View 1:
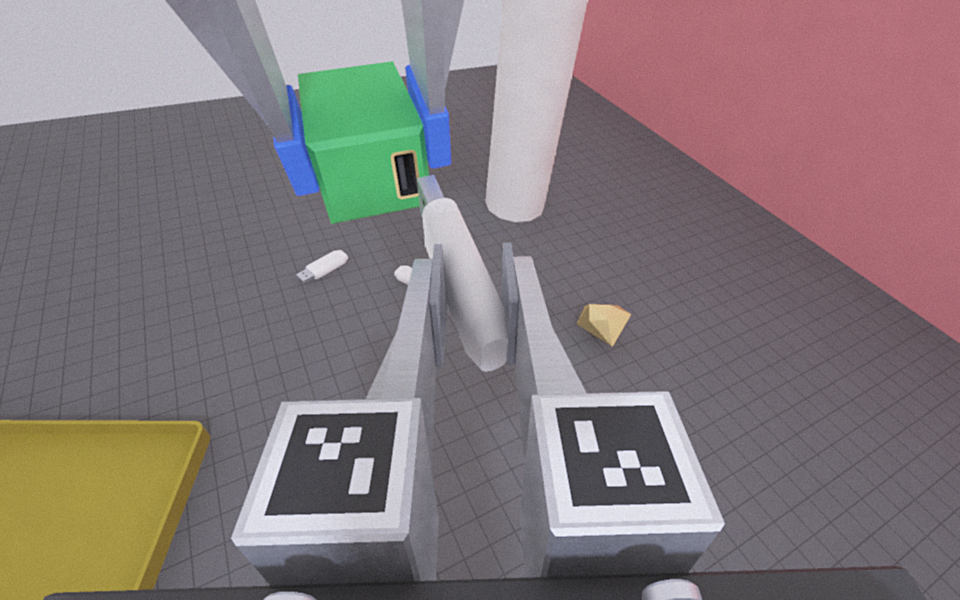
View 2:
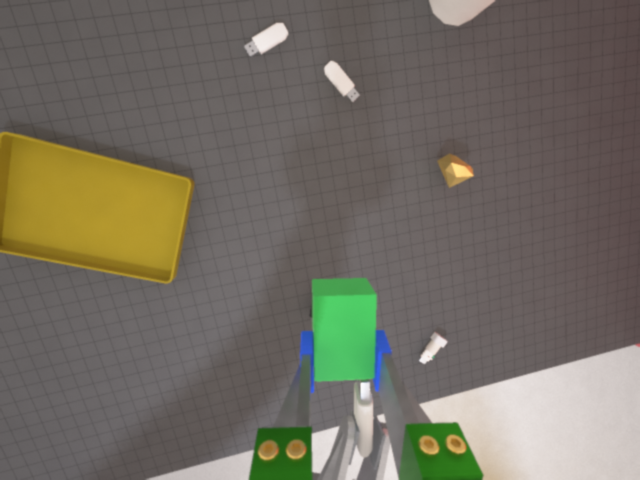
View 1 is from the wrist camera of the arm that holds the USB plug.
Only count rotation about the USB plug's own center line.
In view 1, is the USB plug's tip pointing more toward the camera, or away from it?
Away
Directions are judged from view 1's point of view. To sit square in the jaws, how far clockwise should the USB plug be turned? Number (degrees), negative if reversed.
-2
